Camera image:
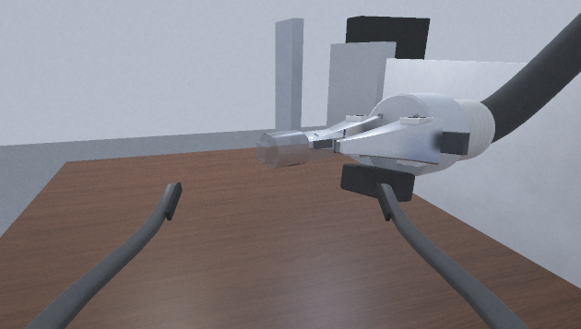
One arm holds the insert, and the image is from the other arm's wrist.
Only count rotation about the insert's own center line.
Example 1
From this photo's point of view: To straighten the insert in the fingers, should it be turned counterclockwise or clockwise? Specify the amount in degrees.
13° counterclockwise
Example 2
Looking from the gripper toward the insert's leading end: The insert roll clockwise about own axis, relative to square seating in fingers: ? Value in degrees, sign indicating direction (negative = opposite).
-13
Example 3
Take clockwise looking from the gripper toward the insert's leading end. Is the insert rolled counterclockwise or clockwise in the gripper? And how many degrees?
13° counterclockwise
